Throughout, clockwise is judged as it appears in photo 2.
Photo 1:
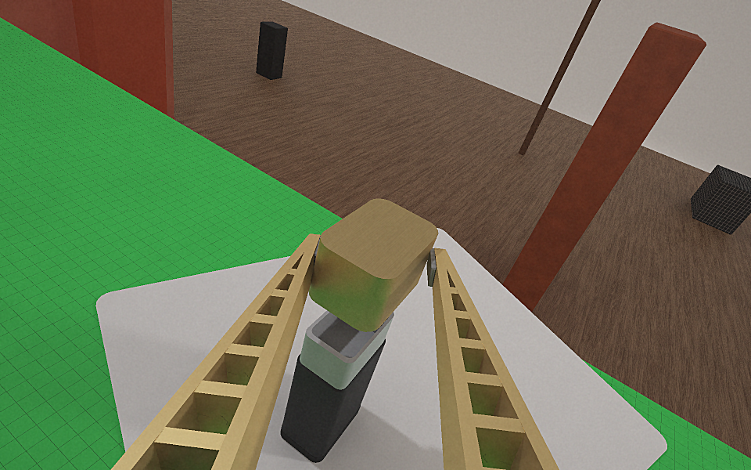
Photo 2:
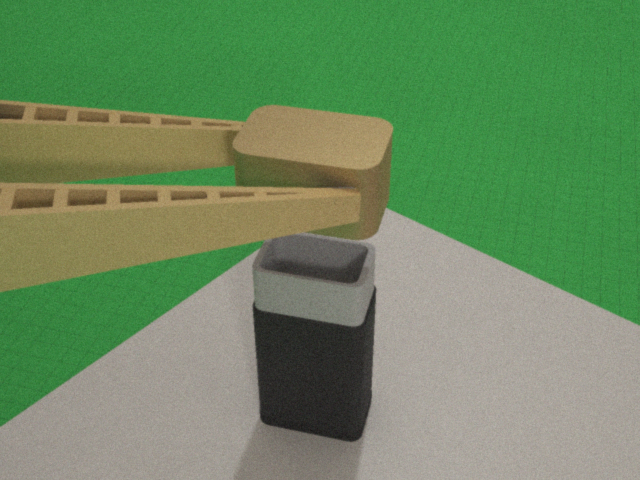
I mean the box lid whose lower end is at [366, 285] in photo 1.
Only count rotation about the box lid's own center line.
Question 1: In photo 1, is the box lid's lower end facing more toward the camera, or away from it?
Away

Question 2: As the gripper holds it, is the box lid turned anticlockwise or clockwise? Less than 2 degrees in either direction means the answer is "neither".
Clockwise

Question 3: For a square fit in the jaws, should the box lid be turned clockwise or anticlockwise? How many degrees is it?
Anticlockwise, 27 degrees
